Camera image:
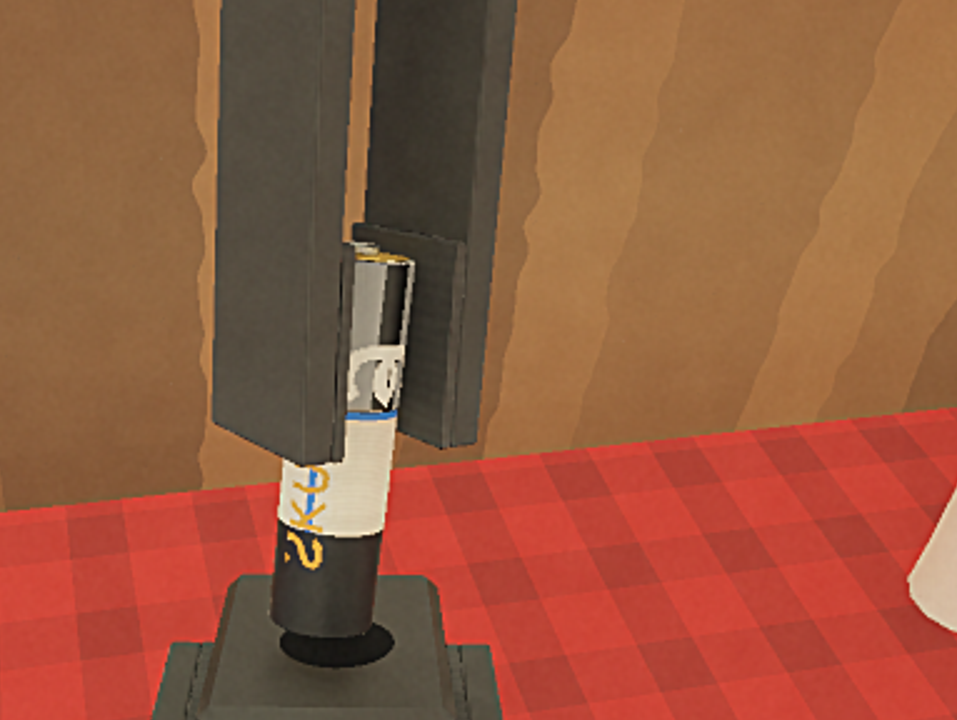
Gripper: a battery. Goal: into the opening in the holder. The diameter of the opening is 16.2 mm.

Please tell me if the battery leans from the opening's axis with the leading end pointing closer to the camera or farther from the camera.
Closer
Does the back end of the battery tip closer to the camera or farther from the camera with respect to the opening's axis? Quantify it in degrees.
4 deg farther
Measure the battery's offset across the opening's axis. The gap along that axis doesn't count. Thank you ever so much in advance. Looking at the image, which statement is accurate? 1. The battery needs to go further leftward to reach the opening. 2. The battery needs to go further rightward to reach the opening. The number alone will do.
2
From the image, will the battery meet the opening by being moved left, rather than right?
No
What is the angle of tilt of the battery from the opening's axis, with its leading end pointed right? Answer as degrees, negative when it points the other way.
-6
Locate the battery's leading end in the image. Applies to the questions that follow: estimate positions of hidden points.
[320, 620]
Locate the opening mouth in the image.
[336, 641]
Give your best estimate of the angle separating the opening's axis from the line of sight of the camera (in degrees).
64
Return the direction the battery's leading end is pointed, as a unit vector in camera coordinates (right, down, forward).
[-0.10, 0.96, 0.27]
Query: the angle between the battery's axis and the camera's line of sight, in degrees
69
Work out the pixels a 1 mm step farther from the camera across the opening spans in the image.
3.2
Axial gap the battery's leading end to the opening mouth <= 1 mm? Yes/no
No
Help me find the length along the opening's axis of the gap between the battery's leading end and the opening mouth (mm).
4
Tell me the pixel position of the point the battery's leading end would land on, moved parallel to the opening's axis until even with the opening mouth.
[320, 646]
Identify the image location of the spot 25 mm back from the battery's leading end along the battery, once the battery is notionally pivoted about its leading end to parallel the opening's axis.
[319, 447]
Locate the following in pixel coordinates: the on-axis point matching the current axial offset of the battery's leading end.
[336, 615]
